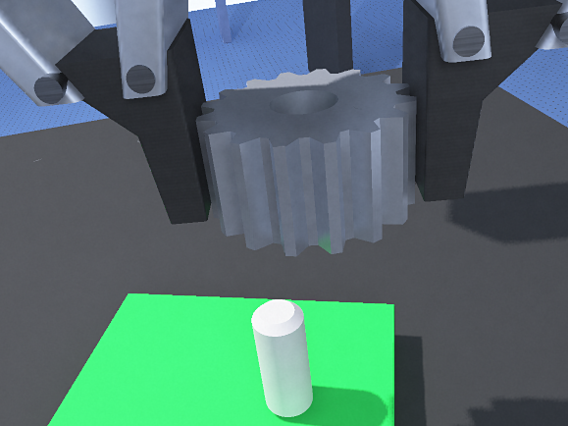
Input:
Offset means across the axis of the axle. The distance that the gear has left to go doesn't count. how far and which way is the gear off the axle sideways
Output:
11 mm right
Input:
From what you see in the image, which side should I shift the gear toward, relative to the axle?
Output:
The left
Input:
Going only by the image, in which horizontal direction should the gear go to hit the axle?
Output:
Leftward
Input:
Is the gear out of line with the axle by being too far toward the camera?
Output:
Yes
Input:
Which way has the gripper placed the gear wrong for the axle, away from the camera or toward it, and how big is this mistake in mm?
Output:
Toward the camera, 3 mm.
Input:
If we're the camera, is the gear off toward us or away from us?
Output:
toward us
